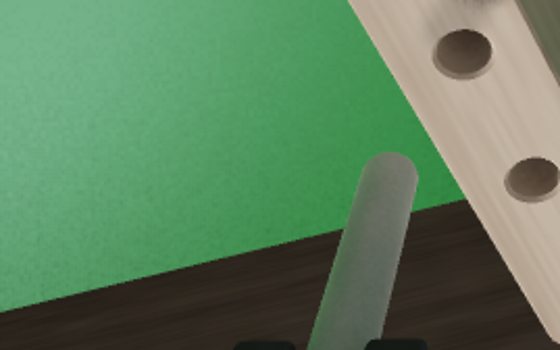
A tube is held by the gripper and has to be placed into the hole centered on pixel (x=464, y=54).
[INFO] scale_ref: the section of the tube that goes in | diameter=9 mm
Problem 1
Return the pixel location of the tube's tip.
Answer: (391, 172)
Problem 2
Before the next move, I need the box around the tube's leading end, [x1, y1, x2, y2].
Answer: [365, 152, 416, 192]
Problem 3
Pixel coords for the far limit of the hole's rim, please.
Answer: (462, 76)
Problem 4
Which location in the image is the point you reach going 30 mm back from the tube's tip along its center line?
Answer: (347, 332)
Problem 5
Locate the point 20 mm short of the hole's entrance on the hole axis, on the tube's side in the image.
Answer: (460, 138)
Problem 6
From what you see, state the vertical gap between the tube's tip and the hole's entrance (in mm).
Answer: 19.5 mm
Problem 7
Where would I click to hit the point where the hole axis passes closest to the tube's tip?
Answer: (460, 136)
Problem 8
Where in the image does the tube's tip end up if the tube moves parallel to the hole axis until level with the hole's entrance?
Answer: (400, 88)
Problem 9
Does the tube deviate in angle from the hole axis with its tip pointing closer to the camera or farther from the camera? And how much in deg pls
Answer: farther, 3°
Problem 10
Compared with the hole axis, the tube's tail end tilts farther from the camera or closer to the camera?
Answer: closer
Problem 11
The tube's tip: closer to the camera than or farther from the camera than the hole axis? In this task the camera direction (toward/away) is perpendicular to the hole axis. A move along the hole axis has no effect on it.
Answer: farther
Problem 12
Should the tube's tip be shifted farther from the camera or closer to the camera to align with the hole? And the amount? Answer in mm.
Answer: closer, 7.8 mm
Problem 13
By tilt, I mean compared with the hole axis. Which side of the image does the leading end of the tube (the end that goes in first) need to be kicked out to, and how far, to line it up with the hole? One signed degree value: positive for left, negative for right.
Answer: 6°
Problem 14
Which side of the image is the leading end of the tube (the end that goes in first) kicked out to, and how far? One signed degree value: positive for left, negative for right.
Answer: -6°
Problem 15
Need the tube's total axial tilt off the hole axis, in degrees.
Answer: 7°
